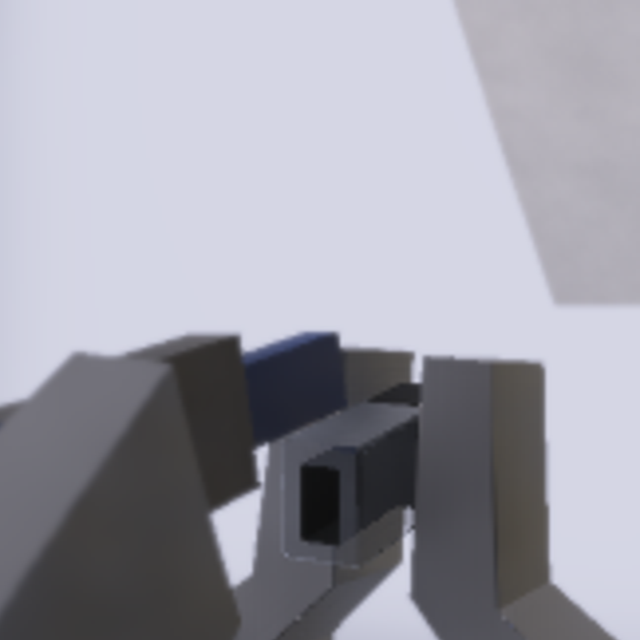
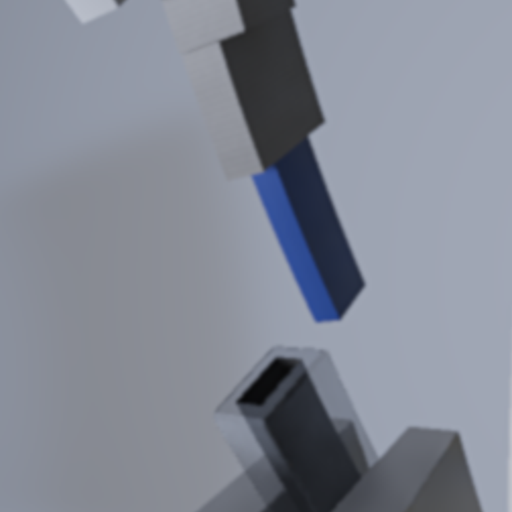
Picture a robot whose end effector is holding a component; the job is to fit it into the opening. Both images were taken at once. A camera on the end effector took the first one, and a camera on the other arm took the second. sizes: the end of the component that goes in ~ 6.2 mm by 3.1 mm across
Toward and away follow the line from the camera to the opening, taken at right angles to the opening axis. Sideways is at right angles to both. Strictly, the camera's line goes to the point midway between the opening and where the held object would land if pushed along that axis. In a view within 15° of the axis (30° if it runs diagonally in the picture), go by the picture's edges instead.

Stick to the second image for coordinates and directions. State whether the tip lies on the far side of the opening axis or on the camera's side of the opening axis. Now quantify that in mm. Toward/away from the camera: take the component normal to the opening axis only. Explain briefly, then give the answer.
The second image: tip at (341, 304), opening at (268, 380)
The first image: tip at (326, 368), opening at (319, 505)
Let g be the gap along the axis, d the offset away from the second image's camera, and s the offset to the right in the second image
s ≈ 9.5 mm
In the second image it looks 3.2 mm out along the axis: 0.88 g + 0.47 d - 0.04 s = 3.2
In the first image it looks -9.2 mm across the axis (down is positive): -0.97 d - 0.24 s = -9.2
Solving: g = 0.3 mm, d = 7.1 mm
Answer: Far side, 7.1 mm
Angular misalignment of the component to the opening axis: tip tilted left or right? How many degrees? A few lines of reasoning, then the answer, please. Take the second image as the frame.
Tip at (341, 304)
20 mm back along its center line: (265, 114)
If it were straight, that would be at (275, 110)
The difference has a component of 10.4 px left
At about 10.95 px/mm, that's 10.4 / 10.95 = 0.9 mm
Its rear end leans asin(0.9 / 20) = 3° that way, so its tip points right
Answer: Right, 3°
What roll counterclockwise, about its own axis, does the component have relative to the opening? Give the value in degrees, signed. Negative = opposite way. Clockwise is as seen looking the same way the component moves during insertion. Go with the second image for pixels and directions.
7
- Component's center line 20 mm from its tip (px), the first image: (198, 421)
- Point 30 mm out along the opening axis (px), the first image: (131, 617)
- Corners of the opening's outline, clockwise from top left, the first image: (299, 463), (339, 468), (340, 546), (300, 541)
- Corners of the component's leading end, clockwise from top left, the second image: (342, 288), (366, 285), (340, 321), (315, 324)
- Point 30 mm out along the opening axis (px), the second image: (141, 47)
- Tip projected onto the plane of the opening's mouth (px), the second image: (342, 306)
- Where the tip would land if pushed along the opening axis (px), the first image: (328, 367)
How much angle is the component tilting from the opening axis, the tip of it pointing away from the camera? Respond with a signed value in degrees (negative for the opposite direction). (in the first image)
-3
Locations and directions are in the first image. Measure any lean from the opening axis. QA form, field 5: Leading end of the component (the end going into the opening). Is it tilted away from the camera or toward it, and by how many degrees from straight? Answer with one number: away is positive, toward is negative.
-3°
